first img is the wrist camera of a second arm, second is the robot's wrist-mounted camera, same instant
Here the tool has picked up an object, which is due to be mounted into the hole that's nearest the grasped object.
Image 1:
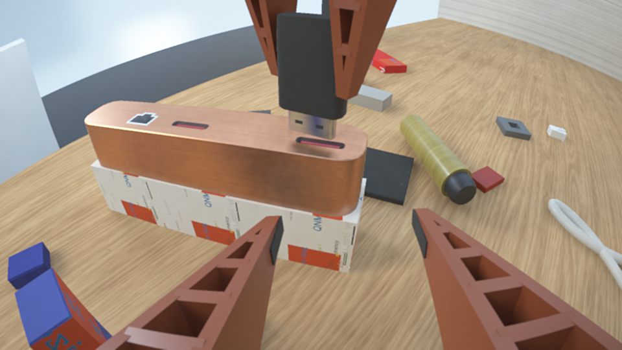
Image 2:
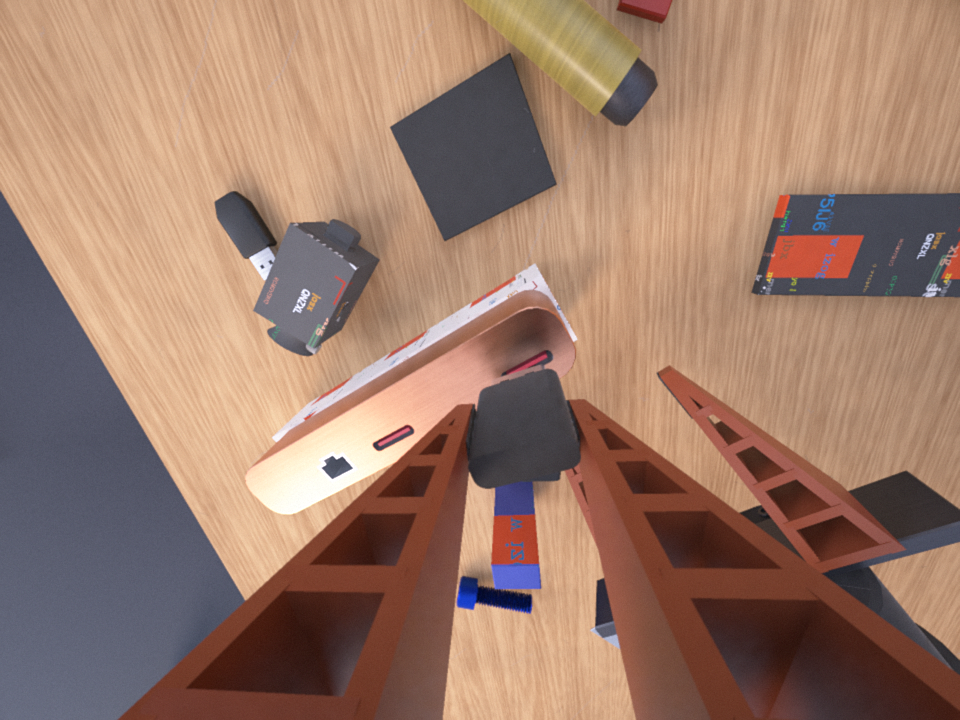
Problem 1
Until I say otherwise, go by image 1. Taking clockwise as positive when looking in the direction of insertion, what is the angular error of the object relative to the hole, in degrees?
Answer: 11°

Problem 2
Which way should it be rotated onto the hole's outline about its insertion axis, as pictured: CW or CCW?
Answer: CCW

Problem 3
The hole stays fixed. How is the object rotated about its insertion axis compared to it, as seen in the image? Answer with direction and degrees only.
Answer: clockwise 11 degrees

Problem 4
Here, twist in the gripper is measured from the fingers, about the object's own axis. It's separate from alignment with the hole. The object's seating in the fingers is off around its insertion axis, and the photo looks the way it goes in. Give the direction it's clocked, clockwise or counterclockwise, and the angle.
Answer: counterclockwise, 16°

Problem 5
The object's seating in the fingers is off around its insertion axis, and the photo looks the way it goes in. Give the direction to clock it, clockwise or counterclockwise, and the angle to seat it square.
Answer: clockwise, 16°

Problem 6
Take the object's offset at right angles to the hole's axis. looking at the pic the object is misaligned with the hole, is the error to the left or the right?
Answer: to the left
